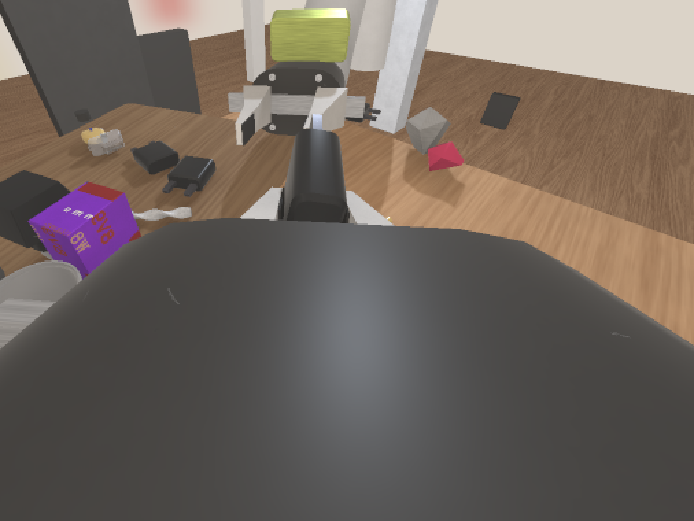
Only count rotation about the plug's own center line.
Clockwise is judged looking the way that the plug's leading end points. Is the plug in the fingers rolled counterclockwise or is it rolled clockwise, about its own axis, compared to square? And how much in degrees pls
clockwise, 8°
